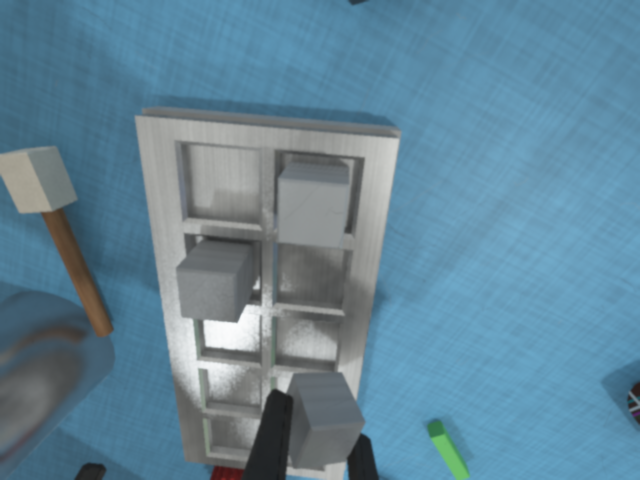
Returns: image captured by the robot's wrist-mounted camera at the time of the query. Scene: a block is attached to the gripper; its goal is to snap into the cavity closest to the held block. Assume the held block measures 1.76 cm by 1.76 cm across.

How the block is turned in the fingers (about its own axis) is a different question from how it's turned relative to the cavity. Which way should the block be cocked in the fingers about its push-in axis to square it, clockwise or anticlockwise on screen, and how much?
clockwise, 16.7°
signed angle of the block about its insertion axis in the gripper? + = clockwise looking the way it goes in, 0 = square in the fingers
-16.7°
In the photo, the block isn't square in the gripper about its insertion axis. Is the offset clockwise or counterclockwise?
Counterclockwise
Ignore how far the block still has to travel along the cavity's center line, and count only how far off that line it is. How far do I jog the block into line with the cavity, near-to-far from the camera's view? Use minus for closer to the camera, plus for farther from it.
-5 mm
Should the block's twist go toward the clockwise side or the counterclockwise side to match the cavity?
counterclockwise
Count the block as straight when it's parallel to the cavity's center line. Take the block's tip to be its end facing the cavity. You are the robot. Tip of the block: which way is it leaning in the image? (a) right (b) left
b
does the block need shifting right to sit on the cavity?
no
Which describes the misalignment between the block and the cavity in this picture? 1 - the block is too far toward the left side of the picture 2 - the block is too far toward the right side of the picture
2
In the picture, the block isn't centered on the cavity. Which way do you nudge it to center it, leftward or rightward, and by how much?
Leftward, 4 mm
